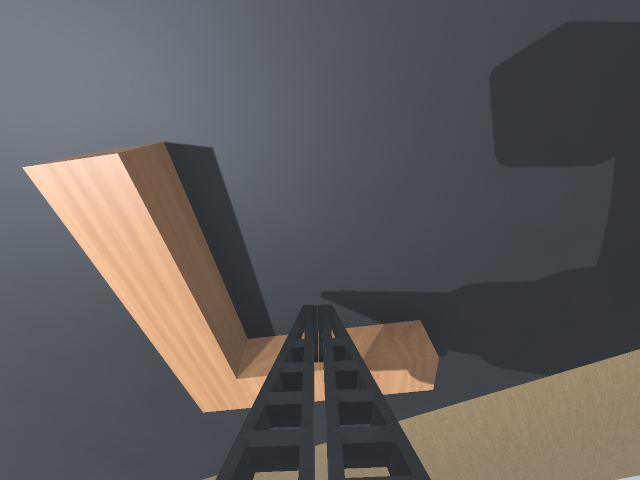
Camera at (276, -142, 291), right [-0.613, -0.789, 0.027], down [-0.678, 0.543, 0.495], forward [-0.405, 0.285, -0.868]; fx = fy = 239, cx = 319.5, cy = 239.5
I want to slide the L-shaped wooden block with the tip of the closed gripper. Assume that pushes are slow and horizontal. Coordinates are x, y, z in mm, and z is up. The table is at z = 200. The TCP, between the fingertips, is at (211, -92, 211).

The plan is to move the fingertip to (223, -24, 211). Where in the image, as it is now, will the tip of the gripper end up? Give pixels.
(200, 354)

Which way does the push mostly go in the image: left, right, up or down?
left

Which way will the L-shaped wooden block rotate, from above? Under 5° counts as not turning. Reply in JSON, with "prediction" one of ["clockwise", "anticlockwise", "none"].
{"prediction": "none"}
